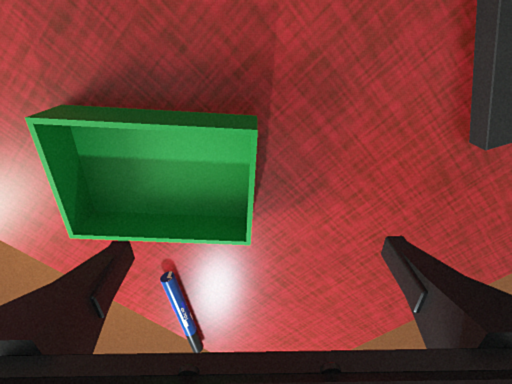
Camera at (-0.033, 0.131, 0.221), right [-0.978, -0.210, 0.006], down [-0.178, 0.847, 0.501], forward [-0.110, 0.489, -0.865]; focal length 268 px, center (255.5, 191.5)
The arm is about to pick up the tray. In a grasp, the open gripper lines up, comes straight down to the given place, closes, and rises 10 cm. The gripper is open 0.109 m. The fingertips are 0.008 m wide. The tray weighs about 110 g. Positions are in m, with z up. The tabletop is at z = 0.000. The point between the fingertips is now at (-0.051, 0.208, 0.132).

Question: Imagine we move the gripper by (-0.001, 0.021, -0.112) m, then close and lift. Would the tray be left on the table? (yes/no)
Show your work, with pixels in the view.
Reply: Open fingertips: (186, 175) and (316, 173)
Their height above the table: 0.020 m
Way in: clear.
The fingers overlap it by 0.020 m from their tips.
Width at the pads: 0.003 m
Once gripped, the pads press on it head-on.
Weight: about 110 g
Center of mass: (163, 175), 0.077 m horizontally from the middle of where it's gripped
The pads can hold that.
Answer: no

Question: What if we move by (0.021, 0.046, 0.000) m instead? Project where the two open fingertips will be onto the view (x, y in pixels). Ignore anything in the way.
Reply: (91, 309) and (304, 306)

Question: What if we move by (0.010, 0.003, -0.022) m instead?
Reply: (130, 221) and (343, 217)

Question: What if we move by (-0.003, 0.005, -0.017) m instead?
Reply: (151, 234) and (369, 231)

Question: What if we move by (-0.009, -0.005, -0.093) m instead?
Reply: (195, 159) and (344, 156)

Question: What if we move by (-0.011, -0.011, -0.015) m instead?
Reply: (169, 214) and (401, 210)

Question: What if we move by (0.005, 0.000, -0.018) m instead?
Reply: (137, 222) and (357, 218)

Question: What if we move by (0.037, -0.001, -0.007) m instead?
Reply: (52, 223) and (299, 219)

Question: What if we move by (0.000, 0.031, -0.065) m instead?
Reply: (169, 219) and (324, 216)
